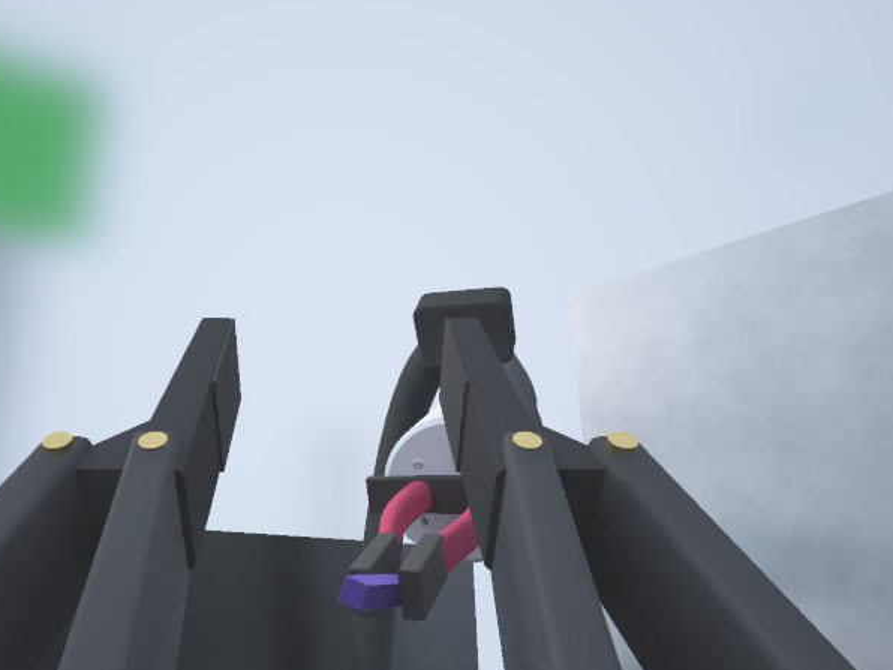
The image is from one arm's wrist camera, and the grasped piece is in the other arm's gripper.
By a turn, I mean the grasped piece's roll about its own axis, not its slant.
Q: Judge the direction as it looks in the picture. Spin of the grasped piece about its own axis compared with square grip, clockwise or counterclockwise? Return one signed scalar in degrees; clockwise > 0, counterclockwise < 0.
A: 19
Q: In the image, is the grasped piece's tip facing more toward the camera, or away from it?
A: Toward
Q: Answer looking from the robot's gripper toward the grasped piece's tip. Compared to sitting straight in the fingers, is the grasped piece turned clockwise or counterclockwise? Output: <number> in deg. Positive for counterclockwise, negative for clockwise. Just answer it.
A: 19
